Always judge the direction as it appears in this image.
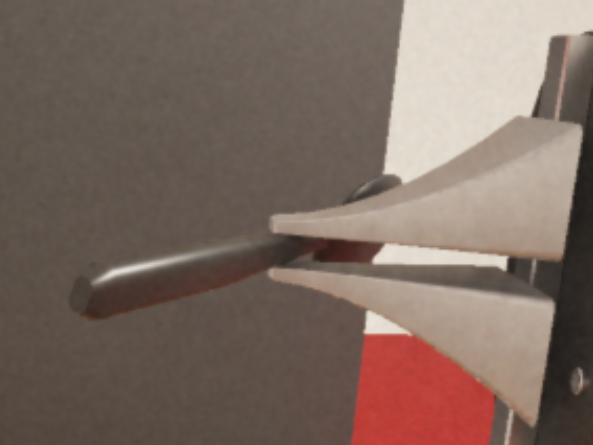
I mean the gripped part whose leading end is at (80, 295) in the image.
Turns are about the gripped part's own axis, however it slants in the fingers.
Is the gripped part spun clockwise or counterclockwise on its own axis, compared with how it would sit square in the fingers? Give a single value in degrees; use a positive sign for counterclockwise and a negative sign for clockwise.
-19
